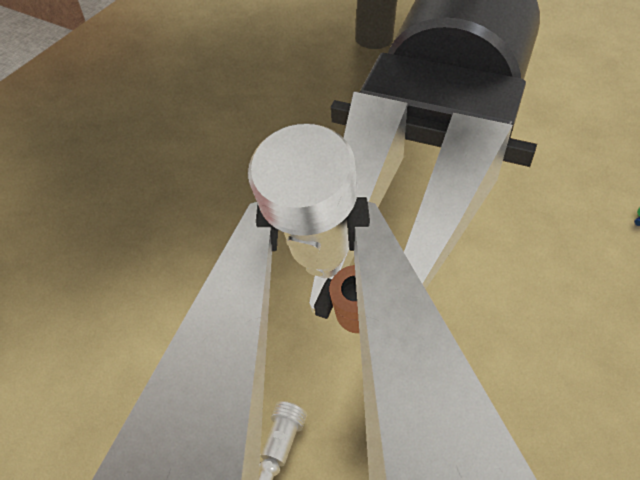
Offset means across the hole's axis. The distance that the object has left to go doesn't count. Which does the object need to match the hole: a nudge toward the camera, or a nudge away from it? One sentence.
It needs a nudge toward the camera.

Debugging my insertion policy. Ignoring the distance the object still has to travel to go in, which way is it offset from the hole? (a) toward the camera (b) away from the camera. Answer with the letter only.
b

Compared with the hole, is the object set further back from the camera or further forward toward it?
Further back

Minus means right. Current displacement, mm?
8.0 mm
